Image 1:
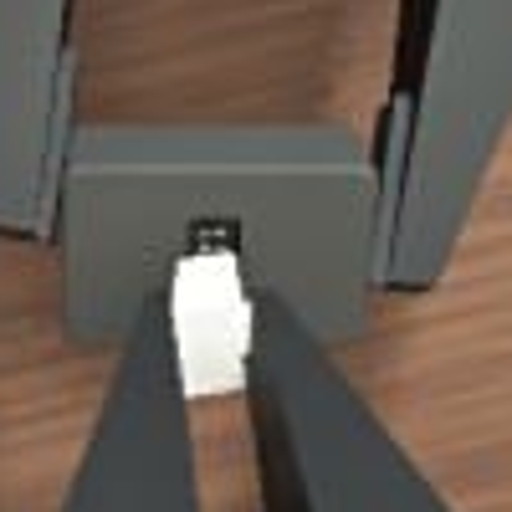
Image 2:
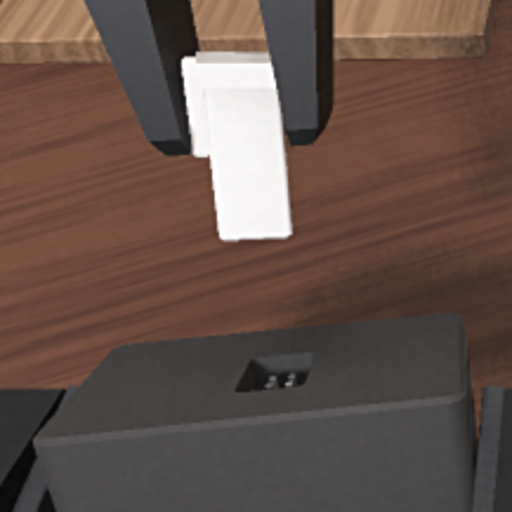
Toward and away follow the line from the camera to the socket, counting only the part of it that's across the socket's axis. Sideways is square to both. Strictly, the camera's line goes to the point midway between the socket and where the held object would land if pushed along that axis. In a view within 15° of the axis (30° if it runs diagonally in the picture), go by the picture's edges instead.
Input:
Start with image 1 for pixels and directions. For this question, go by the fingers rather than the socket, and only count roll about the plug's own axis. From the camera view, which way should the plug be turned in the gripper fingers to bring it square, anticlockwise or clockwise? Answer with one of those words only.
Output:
clockwise

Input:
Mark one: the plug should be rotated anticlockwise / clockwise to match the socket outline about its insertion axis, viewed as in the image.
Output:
clockwise

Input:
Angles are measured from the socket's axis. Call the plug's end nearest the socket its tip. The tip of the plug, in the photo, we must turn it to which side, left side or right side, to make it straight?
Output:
left

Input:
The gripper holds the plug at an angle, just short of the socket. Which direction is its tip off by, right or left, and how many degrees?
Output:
Right, 6 degrees

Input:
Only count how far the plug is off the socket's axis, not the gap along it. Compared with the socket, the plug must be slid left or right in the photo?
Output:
Right

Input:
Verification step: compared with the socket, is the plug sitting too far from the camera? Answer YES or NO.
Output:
NO

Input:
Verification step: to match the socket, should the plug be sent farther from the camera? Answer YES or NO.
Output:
YES

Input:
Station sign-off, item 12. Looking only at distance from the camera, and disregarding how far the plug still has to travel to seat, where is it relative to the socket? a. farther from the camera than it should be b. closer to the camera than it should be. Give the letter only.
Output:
b
